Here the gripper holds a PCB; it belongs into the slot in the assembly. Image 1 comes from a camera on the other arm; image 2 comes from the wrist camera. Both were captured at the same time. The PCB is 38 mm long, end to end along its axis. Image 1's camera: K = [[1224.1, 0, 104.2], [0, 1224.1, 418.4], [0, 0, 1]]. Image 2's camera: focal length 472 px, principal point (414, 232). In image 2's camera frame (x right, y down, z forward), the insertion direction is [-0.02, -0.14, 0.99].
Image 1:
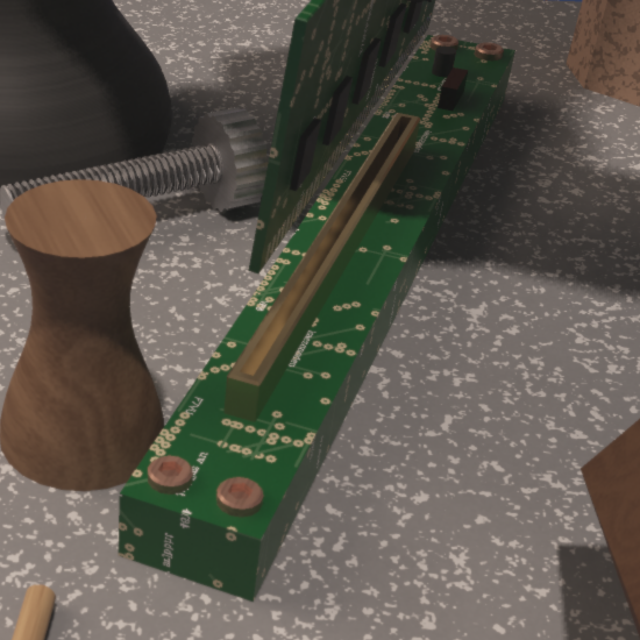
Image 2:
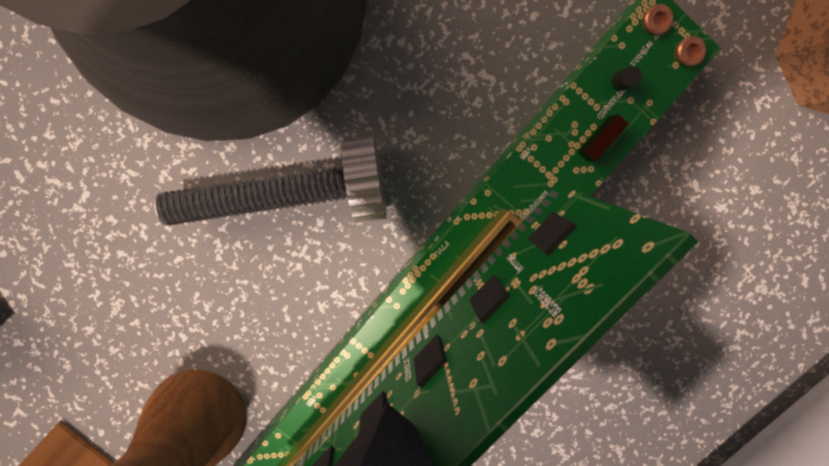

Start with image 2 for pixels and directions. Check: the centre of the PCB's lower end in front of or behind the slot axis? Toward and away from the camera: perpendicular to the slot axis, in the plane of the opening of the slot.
in front

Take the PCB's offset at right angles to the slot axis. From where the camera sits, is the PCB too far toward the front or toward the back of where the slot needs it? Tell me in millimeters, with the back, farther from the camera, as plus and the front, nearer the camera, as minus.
-9.4 mm

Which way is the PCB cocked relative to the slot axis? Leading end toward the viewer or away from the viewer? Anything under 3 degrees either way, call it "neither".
toward

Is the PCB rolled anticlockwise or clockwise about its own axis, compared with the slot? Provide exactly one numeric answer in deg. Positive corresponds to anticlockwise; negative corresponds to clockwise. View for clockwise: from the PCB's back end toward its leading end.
-1.2
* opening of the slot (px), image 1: (338, 225)
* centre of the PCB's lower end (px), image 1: (350, 133)
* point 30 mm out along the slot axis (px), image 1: (364, 52)
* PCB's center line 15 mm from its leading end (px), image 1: (370, 49)
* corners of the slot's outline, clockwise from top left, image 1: (399, 119), (409, 121), (257, 368), (243, 365)
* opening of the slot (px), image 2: (379, 375)
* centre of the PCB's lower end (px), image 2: (398, 358)
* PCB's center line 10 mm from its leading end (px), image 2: (400, 386)
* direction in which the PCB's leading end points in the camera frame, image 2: [-0.06, -0.23, 0.97]
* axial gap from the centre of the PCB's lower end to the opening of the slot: 11.8 mm
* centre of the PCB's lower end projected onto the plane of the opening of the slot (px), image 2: (399, 336)
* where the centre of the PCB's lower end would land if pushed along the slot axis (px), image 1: (341, 196)

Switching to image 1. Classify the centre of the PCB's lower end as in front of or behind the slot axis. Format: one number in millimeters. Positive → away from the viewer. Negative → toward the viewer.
10.1

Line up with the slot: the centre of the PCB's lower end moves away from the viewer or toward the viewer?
toward
